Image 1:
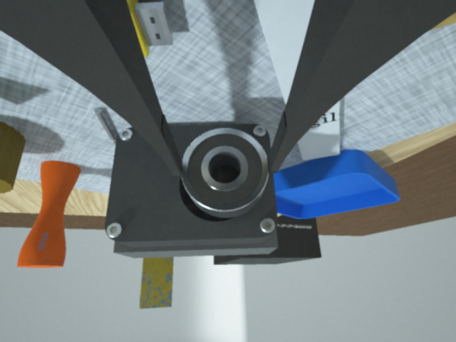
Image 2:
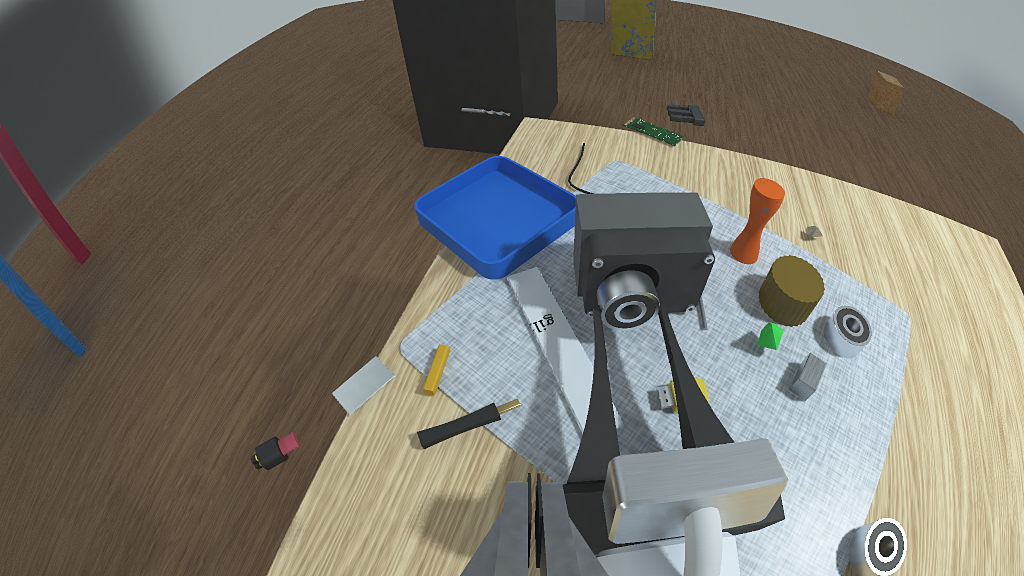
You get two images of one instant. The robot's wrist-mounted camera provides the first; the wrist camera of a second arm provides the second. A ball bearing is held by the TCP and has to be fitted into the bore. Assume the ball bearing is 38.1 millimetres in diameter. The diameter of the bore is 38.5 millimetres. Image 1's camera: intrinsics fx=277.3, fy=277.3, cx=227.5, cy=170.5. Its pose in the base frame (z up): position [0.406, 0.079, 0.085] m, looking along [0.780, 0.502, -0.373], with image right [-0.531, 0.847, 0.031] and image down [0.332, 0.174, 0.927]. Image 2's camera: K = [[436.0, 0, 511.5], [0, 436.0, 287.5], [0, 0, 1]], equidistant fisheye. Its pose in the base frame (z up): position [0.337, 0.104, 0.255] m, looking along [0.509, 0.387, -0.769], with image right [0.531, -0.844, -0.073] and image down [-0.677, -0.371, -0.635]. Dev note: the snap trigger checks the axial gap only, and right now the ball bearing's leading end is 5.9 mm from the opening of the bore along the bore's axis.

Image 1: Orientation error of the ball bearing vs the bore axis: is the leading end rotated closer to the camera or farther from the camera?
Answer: Farther
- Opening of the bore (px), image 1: (216, 184)
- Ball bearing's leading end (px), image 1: (226, 179)
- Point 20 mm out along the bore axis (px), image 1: (215, 169)
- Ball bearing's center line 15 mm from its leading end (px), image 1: (224, 169)
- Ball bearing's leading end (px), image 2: (625, 291)
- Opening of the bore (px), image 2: (631, 283)
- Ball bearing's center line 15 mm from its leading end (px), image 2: (629, 309)
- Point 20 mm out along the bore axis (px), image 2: (636, 308)
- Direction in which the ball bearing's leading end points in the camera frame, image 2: [-0.02, -0.73, 0.68]
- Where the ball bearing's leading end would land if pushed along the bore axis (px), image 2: (623, 284)
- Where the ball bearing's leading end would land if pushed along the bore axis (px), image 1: (226, 183)
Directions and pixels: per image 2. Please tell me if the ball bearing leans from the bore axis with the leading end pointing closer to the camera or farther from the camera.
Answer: Farther
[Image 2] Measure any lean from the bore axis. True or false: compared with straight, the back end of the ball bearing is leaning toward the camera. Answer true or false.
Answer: true
